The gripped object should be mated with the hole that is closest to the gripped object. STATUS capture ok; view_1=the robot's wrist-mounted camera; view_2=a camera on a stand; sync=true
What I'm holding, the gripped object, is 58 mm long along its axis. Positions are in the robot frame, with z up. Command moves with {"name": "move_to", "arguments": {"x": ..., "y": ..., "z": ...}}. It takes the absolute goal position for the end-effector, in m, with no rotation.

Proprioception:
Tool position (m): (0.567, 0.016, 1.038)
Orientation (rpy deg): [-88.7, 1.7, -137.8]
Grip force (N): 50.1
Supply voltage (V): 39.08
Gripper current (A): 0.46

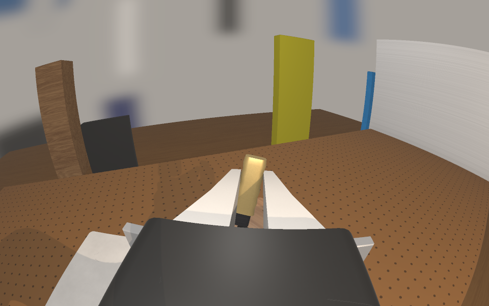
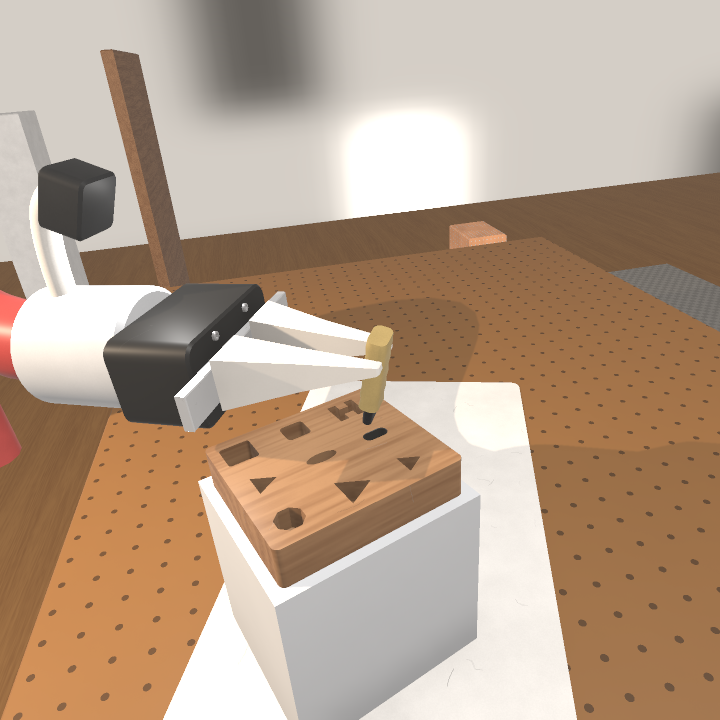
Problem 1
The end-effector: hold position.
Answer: {"name": "move_to", "arguments": {"x": 0.567, "y": 0.016, "z": 1.038}}
